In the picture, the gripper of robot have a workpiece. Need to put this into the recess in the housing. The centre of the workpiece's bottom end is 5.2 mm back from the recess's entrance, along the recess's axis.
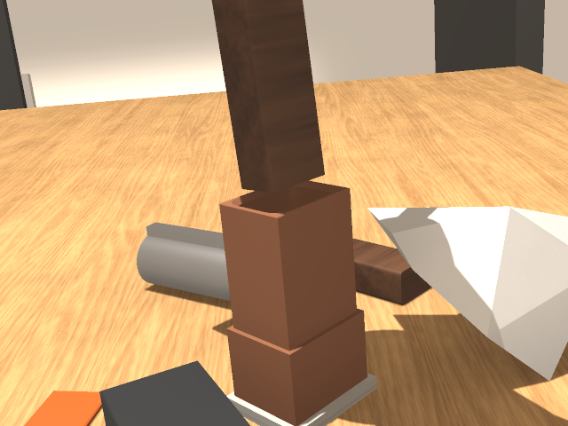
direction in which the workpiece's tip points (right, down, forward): [0.14, 0.96, 0.26]
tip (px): (283, 181)
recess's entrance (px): (285, 195)

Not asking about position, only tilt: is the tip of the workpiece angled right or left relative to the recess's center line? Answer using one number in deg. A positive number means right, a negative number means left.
3

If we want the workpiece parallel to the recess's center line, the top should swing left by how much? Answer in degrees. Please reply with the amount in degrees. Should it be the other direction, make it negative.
-3
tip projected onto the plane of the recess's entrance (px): (284, 194)
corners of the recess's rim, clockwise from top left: (232, 202), (292, 180), (336, 188), (277, 212)

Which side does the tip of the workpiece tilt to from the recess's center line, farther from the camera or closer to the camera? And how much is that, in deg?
3 degrees closer

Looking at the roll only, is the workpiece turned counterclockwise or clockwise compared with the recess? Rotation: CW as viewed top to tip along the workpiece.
clockwise

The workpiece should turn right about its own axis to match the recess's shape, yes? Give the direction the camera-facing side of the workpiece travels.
yes
